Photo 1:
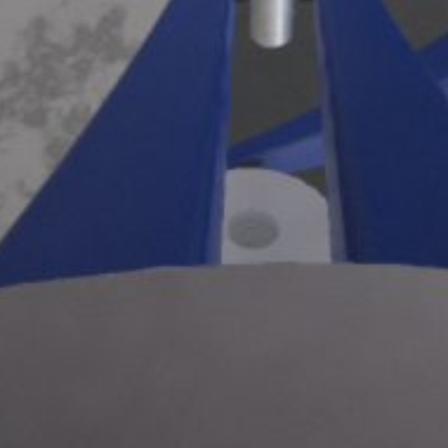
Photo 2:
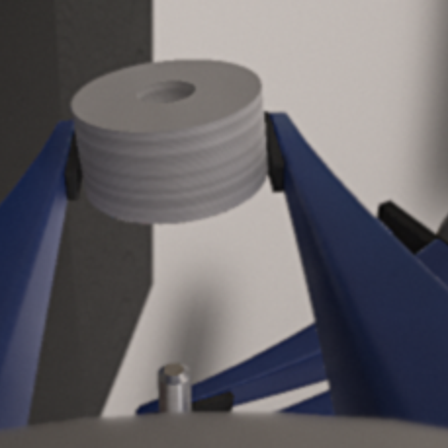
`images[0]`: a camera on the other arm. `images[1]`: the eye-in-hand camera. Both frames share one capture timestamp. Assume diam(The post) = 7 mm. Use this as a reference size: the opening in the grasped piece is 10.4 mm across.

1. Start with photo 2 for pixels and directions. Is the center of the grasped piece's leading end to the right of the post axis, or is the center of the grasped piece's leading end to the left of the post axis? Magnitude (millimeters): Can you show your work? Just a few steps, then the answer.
Leading end at [176, 177], post at [173, 369]
Gap along the axis ≈ 45.4 mm
Pushed straight on, it lands at [180, 357]
Its miss has a component of 7.3 px right
Scale that way ≈ 4.8 px/mm
Offset = 7.3 / 4.8 = 1.5 mm
Answer: Right, 1.5 mm

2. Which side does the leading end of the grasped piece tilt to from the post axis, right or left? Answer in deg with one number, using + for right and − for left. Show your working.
Leading end at [176, 177]
10 mm back along its center line: [170, 128]
If it were straight, that would be at [174, 129]
The difference has a component of 4.1 px left
At about 5.63 px/mm, that's 4.1 / 5.63 = 0.7 mm
Its back end leans asin(0.7 / 10) = 4° that way, so its leading end points right
Answer: 4

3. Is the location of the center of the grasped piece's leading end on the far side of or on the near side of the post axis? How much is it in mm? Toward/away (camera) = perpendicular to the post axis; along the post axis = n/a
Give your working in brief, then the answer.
Photo 2: leading end at [176, 177], post at [173, 369]
Photo 1: leading end at [252, 228], post at [271, 40]
Let g be the gap along the axis, d the offset away from photo 2's camera, and s the offset to the right in photo 2
s ≈ 1.5 mm
In photo 2 it looks 35.3 mm out along the axis: 0.72 g + 0.7 d = 35.3
In photo 1 it looks -2.9 mm across the axis (right is positive): -0.92 d + 0.39 s = -2.9
Solving: g = 45.3 mm, d = 3.8 mm
Answer: Far side, 3.8 mm
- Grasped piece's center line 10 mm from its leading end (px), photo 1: [249, 258]
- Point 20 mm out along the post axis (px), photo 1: [270, 126]
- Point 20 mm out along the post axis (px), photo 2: [171, 297]
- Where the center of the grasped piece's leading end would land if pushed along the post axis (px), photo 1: [253, 50]
